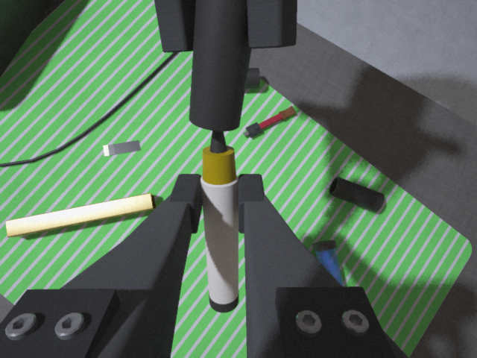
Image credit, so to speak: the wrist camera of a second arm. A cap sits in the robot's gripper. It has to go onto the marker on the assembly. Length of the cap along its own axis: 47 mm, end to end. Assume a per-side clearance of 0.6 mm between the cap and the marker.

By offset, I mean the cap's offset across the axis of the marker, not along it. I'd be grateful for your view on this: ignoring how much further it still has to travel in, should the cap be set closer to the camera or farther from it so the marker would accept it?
farther
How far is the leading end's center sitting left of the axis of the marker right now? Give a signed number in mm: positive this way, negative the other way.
1
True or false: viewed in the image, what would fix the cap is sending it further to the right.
True
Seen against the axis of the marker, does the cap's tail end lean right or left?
Right
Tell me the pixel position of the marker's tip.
(217, 130)
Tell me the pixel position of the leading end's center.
(214, 122)
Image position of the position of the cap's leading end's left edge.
(188, 119)
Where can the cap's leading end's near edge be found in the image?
(214, 131)
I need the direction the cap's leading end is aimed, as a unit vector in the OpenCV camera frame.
[-0.16, 0.84, 0.51]
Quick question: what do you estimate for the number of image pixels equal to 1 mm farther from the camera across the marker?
0.8
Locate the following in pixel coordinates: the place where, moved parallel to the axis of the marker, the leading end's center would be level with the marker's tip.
(215, 132)
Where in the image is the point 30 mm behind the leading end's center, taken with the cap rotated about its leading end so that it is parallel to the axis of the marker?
(210, 32)
